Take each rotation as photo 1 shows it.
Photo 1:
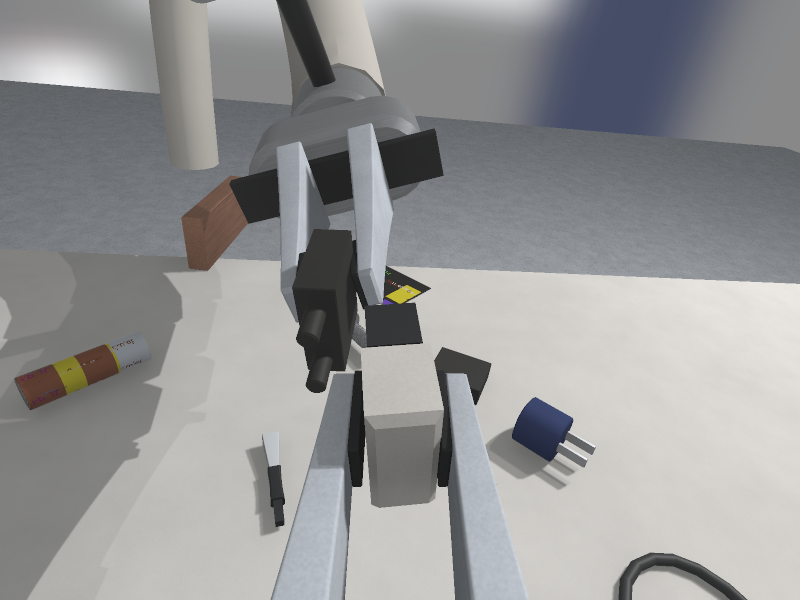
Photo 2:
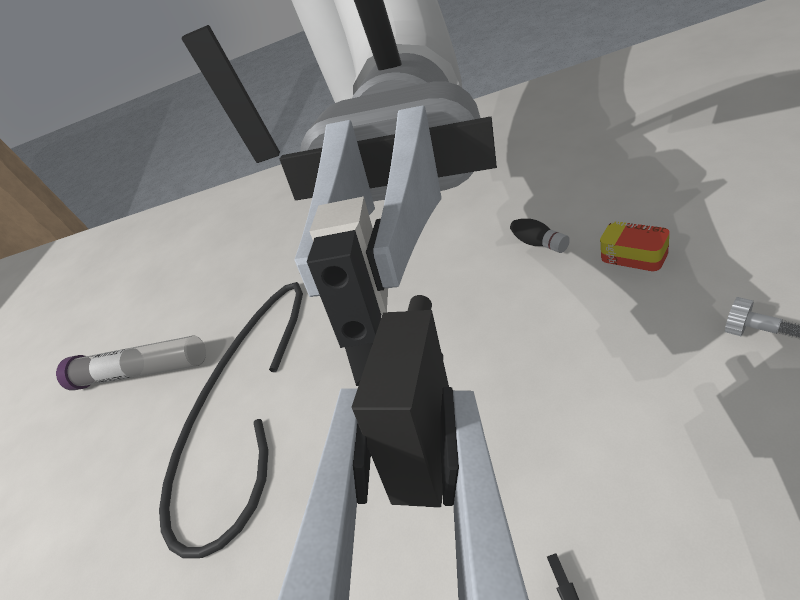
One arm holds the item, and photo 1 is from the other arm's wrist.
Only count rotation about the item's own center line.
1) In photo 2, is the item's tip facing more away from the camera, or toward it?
Away

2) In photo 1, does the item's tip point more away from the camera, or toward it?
Toward

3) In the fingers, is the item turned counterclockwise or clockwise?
Clockwise

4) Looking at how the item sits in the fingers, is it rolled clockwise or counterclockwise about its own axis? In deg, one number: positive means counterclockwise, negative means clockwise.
-13
